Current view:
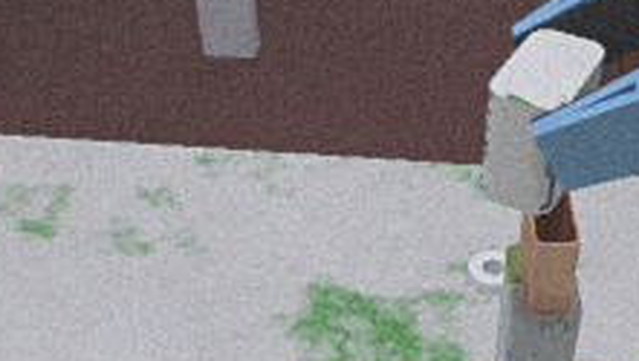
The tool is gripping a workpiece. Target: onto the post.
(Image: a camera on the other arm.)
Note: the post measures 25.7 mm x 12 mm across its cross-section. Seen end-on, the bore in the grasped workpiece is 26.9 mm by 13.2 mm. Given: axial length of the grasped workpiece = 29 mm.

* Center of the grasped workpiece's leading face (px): (534, 172)
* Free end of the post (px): (552, 213)
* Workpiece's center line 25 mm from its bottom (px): (546, 83)
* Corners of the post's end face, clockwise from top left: (524, 182), (568, 182), (581, 245), (534, 246)
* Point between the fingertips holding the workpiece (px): (537, 105)
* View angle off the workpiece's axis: 53°
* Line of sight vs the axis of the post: 50°
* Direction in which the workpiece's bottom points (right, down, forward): [-0.05, 0.73, 0.69]
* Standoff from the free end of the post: 20.1 mm
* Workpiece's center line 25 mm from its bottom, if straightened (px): (545, 83)
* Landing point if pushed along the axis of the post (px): (527, 234)

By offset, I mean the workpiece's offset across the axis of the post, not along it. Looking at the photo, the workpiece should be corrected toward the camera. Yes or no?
No

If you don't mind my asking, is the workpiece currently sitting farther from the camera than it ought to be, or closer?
closer

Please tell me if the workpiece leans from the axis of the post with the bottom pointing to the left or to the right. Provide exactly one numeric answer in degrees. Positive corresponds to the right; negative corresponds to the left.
-1

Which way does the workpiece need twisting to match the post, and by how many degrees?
Counterclockwise, 28°

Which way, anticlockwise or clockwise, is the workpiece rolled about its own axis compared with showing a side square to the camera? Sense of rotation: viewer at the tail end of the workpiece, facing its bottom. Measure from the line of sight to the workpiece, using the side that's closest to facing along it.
Clockwise

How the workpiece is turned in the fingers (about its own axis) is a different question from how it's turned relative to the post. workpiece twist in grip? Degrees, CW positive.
+28°

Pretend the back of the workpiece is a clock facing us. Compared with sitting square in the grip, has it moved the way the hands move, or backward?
It has moved the way the hands move, 28°.
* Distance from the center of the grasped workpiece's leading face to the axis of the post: 11.1 mm
